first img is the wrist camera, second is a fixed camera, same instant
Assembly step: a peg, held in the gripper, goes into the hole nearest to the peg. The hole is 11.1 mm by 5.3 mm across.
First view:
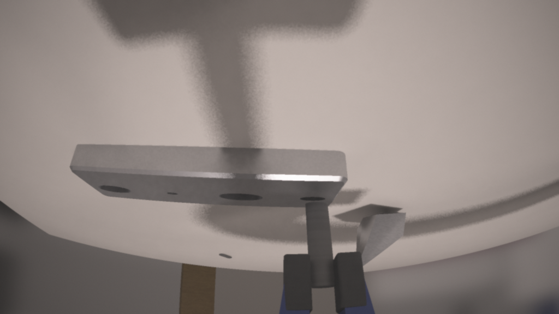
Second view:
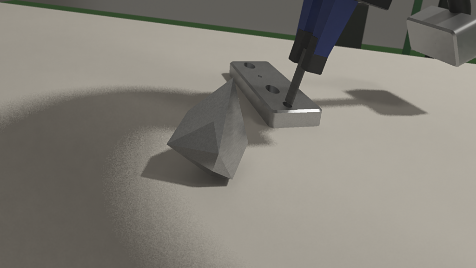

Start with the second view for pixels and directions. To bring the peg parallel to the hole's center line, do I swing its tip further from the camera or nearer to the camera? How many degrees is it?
5 degrees further

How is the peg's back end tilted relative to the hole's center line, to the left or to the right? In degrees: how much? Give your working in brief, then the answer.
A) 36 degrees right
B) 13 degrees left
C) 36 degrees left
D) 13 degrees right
Tip at (288, 102)
20 mm back along its center line: (299, 73)
If it were straight, that would be at (292, 72)
The difference has a component of 6.9 px to the right
At about 1.58 px/mm, that's 6.9 / 1.58 = 4.4 mm
Its back end leans asin(4.4 / 20) = 13° that way, so its tip points to the left
Final answer: D
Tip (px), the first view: (316, 204)
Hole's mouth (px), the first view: (312, 198)
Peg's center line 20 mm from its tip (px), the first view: (320, 247)
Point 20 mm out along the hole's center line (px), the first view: (313, 245)
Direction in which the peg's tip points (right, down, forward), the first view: [0.00, -0.76, 0.65]
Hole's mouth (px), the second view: (287, 104)
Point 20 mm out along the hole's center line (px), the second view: (290, 75)
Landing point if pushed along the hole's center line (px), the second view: (288, 105)
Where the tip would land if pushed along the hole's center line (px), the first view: (316, 198)
